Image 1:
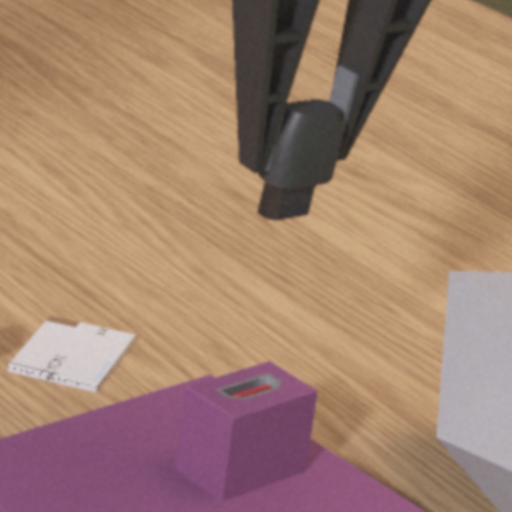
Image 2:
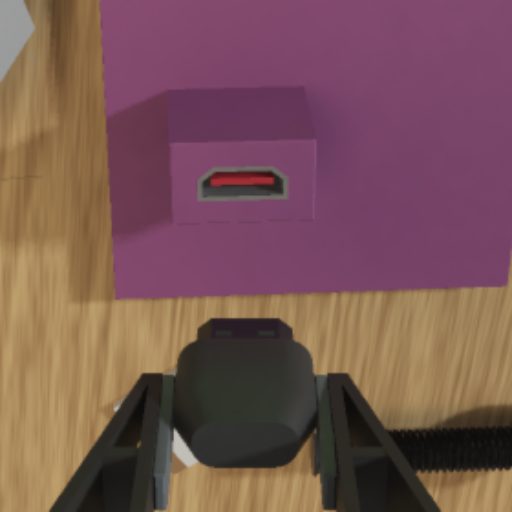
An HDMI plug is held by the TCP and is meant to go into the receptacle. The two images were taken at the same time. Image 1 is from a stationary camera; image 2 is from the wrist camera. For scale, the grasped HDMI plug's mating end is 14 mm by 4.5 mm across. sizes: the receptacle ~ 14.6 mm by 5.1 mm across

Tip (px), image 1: [285, 214]
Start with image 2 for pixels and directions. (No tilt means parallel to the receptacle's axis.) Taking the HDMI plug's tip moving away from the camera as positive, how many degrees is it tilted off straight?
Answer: 4.8°
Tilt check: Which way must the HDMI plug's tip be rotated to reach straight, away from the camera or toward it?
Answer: The tip must be rotated 4.8° toward the camera.
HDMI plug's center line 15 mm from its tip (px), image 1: [300, 153]
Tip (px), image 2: [245, 330]
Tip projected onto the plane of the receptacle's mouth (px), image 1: [261, 387]
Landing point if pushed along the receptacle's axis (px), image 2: [230, 179]
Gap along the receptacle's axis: 43.7 mm
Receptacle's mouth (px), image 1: [252, 387]
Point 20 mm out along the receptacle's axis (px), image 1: [262, 310]
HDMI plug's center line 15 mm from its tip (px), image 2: [245, 391]
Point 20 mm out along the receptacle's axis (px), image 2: [249, 245]
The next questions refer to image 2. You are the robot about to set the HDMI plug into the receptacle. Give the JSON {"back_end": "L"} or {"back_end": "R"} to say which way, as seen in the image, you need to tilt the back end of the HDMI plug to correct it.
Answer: {"back_end": "R"}
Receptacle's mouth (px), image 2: [242, 183]
